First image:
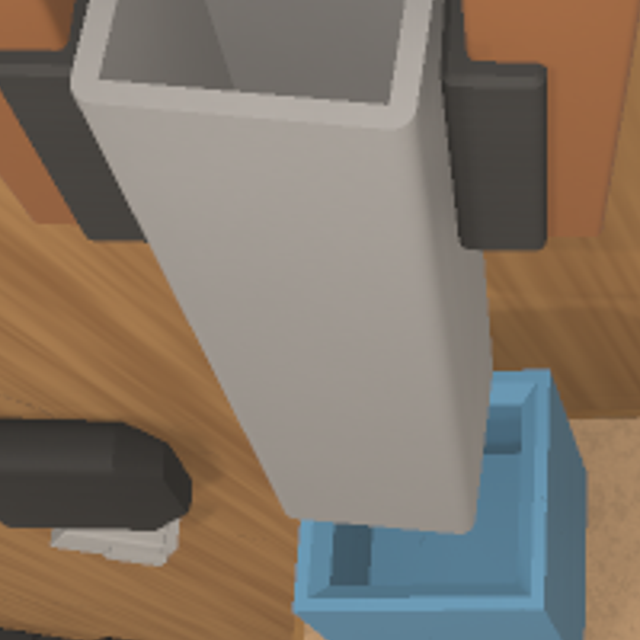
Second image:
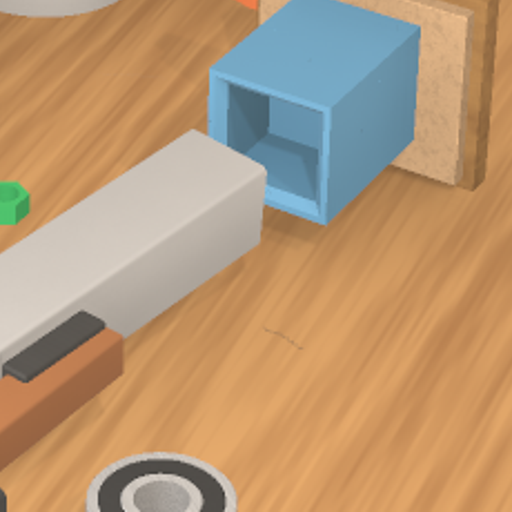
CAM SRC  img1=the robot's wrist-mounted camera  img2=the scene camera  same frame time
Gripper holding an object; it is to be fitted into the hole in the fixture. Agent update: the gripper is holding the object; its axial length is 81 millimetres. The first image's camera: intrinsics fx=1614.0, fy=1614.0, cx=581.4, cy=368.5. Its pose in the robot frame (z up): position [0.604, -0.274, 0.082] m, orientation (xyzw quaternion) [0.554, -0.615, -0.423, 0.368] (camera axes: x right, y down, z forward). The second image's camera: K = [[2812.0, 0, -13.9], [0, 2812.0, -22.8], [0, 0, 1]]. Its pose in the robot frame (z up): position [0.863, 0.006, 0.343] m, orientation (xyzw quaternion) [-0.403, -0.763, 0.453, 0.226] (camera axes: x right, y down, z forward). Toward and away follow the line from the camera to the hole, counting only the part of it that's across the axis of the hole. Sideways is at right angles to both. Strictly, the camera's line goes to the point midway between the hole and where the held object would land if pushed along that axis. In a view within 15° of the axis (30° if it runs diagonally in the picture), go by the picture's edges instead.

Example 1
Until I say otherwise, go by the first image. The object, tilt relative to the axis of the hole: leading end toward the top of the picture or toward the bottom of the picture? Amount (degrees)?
0°
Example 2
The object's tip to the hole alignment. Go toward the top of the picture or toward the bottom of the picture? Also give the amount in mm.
0.3 mm down
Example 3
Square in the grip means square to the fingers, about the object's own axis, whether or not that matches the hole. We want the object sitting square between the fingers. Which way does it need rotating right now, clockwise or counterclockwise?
It needs rotating counterclockwise, by 4°.
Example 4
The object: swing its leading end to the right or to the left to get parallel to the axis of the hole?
right
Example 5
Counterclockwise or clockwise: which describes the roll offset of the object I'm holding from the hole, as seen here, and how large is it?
Clockwise, 4°.
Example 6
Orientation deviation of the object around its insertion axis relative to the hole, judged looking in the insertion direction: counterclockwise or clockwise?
clockwise
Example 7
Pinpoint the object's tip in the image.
[390, 436]
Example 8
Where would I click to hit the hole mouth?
[423, 488]
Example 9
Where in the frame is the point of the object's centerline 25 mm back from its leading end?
[365, 343]
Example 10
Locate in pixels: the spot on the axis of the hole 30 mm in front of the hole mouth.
[361, 396]
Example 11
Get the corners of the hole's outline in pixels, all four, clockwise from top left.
[338, 402], [519, 398], [513, 579], [325, 581]
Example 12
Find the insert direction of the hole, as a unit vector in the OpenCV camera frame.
[0.11, 0.37, 0.92]
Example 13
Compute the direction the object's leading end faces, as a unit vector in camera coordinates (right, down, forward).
[-0.02, 0.38, 0.93]
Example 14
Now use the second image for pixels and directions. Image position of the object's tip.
[224, 186]
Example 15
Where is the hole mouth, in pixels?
[267, 146]
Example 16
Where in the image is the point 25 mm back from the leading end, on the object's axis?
[145, 240]
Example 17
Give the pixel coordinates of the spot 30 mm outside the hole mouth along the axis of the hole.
[192, 214]
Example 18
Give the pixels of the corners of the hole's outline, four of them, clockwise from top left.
[223, 87], [315, 117], [311, 206], [221, 175]
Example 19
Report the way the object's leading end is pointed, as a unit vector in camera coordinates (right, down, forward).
[0.68, -0.38, 0.63]
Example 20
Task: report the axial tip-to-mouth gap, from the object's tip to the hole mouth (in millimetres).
17.4
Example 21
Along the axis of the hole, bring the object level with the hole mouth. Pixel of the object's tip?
[267, 148]
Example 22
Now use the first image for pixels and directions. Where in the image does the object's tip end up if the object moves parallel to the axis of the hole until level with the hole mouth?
[423, 486]
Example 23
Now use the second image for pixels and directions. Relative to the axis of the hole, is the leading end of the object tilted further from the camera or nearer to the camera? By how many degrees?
5° nearer
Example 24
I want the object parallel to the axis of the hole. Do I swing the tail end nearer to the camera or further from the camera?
nearer
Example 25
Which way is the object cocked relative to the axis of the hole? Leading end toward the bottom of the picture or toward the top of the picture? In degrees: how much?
6° down
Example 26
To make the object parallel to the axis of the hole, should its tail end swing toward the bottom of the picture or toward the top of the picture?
down
